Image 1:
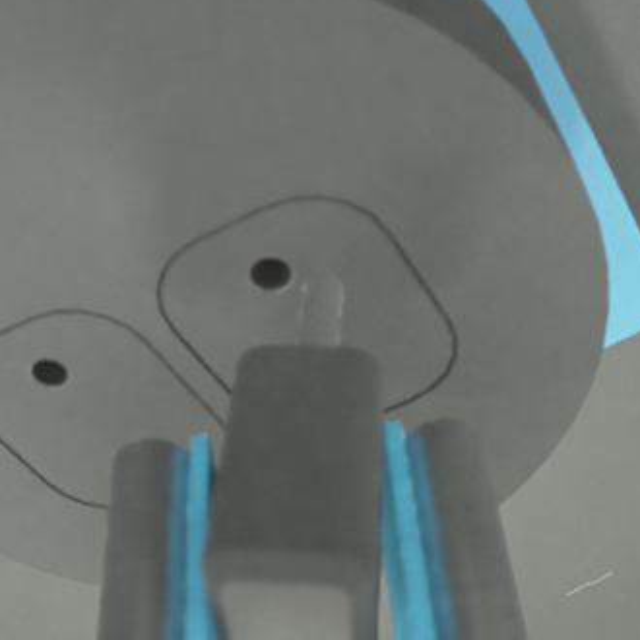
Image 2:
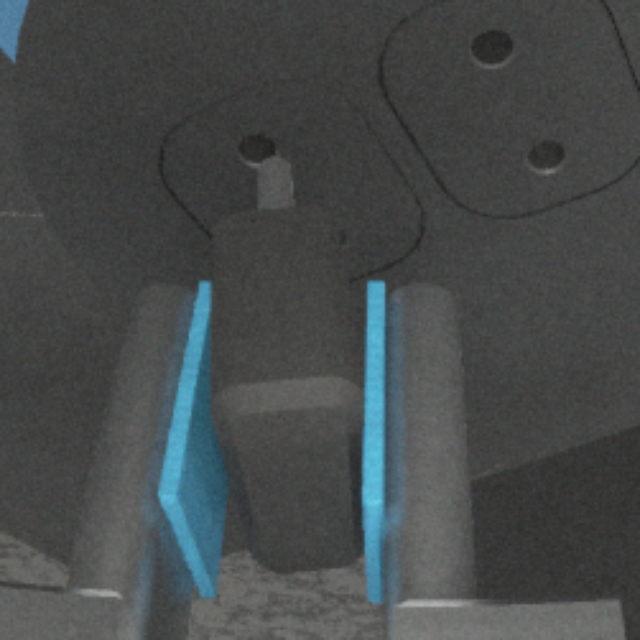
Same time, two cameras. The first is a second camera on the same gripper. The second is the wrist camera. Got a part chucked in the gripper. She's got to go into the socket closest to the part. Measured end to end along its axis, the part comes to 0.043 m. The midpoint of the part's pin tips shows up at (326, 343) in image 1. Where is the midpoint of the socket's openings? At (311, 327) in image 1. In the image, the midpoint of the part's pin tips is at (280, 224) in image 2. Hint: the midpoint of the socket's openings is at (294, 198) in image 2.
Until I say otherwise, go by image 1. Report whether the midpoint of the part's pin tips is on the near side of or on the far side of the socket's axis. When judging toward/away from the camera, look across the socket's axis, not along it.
near side
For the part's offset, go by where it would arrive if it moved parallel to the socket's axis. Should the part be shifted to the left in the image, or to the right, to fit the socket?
It should be shifted to the left.
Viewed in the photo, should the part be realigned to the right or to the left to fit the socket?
Left
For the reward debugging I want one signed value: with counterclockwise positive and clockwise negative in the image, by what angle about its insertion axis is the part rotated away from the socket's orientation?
-27°
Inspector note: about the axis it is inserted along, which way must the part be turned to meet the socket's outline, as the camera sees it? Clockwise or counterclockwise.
counterclockwise
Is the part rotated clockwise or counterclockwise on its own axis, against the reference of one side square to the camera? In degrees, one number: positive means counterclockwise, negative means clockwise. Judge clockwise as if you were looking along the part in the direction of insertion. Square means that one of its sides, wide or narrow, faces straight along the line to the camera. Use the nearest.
6
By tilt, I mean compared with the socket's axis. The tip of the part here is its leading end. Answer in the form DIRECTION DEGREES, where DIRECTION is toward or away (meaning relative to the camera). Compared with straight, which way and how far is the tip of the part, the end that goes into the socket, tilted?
toward 2
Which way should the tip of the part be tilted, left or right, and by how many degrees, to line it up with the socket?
Left, 6 degrees
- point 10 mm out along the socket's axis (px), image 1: (314, 384)
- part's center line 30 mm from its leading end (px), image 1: (306, 555)
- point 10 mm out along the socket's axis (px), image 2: (290, 249)
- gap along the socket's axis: 4.1 mm
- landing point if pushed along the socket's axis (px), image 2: (282, 203)
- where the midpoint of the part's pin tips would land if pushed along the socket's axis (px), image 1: (325, 320)
